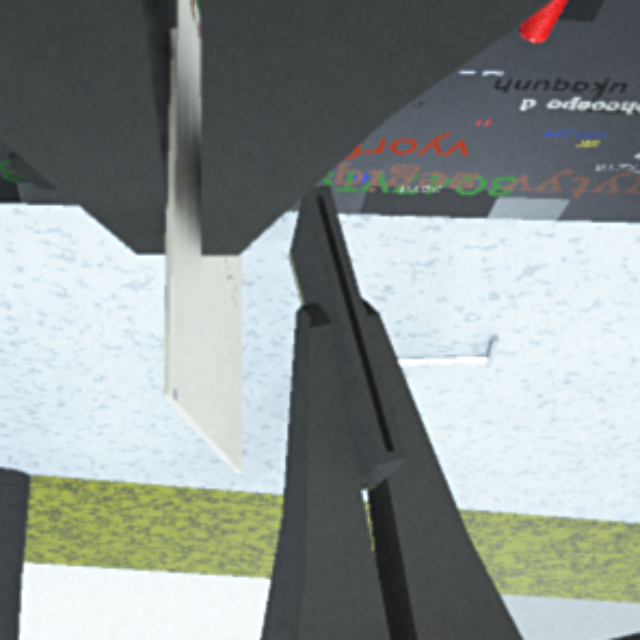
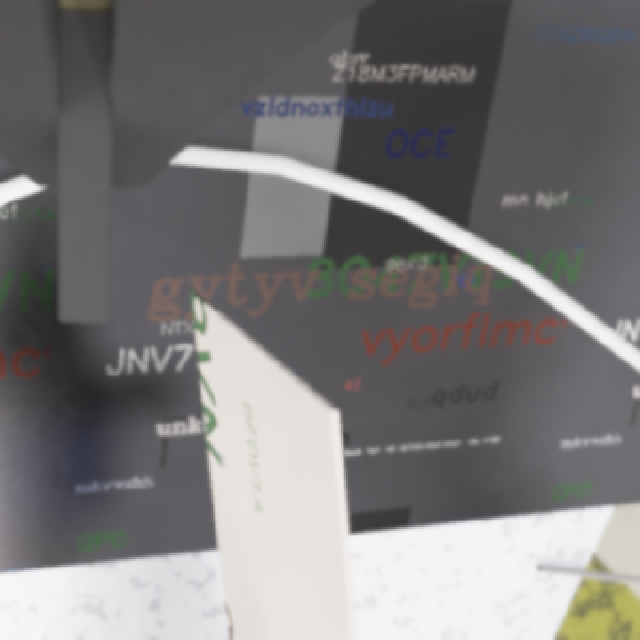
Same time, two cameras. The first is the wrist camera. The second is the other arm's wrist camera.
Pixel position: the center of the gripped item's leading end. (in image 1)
(239, 326)

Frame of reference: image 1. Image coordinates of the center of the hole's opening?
(353, 317)

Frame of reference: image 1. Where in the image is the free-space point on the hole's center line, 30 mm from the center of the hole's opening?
(376, 268)

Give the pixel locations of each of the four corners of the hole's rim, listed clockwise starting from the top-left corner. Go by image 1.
(316, 199), (323, 198), (393, 446), (385, 448)

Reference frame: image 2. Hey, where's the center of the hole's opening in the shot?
(89, 251)

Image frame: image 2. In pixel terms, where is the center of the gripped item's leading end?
(250, 339)

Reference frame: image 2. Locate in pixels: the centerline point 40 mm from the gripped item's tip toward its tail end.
(274, 583)

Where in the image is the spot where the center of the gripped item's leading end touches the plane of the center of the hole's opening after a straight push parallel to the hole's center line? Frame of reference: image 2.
(253, 254)

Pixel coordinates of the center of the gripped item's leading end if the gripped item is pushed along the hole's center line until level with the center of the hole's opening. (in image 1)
(237, 344)

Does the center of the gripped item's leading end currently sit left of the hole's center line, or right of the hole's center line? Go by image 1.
Left

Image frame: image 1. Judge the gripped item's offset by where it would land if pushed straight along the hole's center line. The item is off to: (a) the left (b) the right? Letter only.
a

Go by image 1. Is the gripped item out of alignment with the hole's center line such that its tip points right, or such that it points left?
Right

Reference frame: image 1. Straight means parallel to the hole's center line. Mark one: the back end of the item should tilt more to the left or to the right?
right

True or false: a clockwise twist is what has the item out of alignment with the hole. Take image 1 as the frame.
True

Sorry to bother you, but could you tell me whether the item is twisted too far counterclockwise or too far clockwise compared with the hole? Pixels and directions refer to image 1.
Clockwise

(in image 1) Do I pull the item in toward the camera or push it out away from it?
Push it out away from the camera, 12.7 mm.

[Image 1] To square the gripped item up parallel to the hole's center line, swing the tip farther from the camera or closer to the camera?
Closer

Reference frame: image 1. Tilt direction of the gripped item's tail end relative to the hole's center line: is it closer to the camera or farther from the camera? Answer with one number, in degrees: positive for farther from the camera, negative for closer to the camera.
-5.1

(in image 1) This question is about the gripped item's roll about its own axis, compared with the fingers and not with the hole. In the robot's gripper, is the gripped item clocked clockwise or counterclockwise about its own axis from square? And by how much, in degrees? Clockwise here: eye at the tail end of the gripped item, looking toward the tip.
Counterclockwise, 0.2 deg
